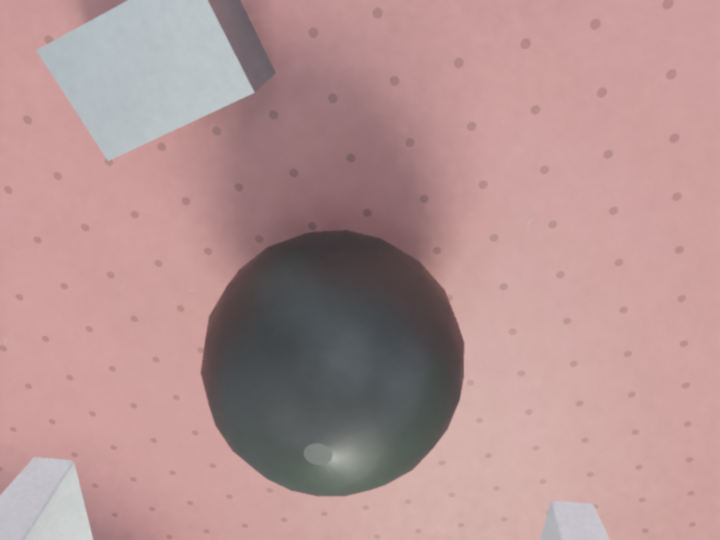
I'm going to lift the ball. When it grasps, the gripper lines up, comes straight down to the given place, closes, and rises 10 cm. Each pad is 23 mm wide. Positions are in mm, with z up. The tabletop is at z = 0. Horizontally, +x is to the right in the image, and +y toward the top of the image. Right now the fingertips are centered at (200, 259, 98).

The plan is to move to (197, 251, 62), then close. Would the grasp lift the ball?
No

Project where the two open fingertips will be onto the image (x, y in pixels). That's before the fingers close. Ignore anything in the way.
(149, 408) and (493, 436)

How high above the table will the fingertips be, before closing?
62 mm
